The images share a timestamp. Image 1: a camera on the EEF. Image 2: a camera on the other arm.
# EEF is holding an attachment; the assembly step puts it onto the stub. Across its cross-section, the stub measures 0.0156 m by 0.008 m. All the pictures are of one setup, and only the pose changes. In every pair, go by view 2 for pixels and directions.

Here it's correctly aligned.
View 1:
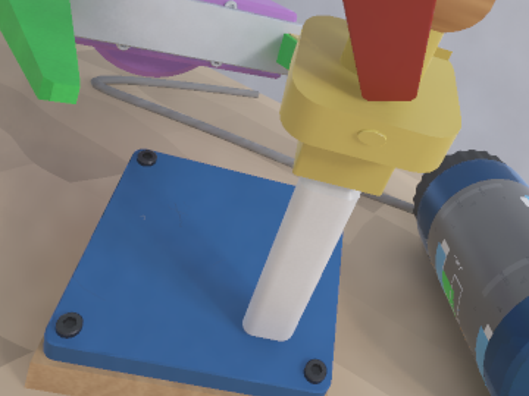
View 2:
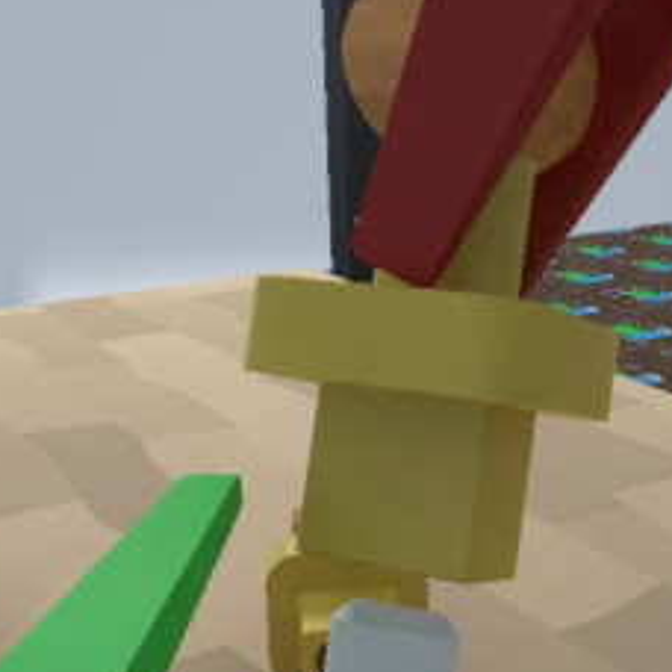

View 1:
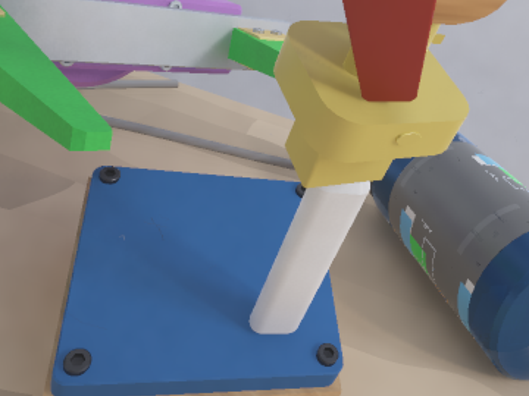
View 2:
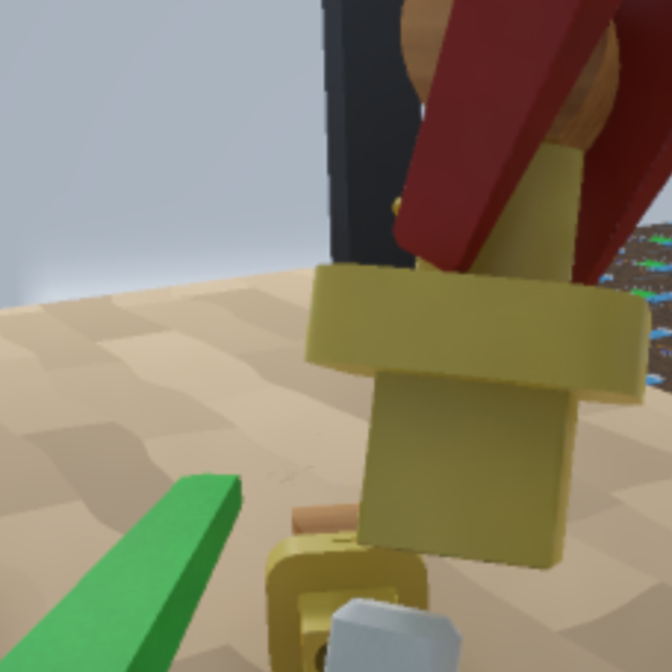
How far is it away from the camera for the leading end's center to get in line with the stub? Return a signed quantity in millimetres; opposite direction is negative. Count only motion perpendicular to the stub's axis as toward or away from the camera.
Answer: 0

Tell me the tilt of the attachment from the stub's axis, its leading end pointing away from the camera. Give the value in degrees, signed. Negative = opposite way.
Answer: 0

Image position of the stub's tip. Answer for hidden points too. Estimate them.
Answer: [399, 608]

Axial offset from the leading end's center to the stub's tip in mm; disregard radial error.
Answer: 7 mm

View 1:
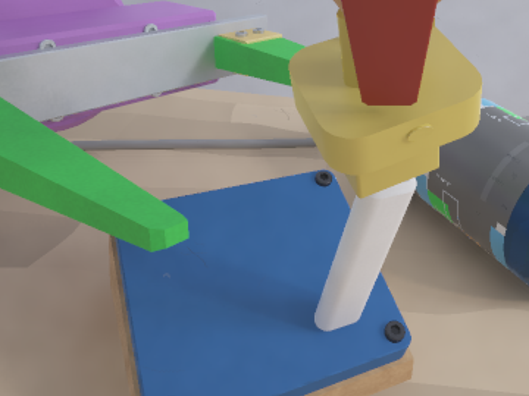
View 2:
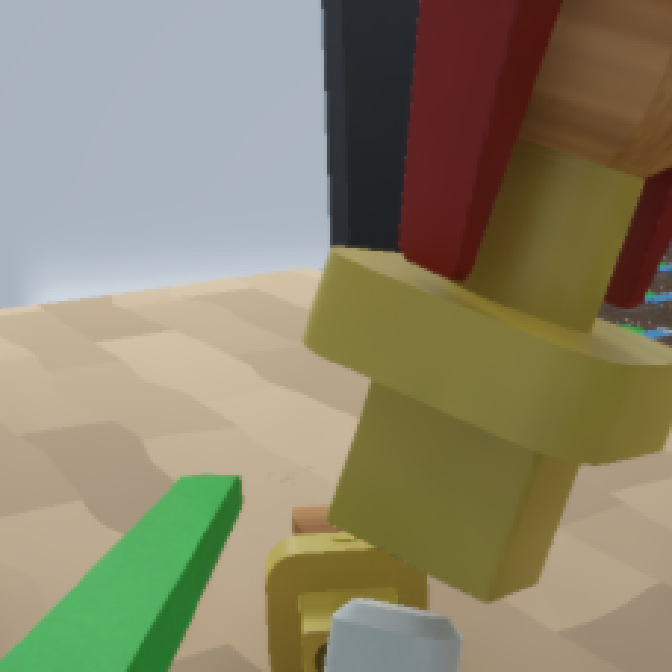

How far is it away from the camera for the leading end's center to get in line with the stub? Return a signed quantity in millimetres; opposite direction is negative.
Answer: 1

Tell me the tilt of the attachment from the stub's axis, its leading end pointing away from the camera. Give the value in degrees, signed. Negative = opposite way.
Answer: 13

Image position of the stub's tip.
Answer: [399, 608]

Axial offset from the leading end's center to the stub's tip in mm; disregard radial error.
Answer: 7 mm
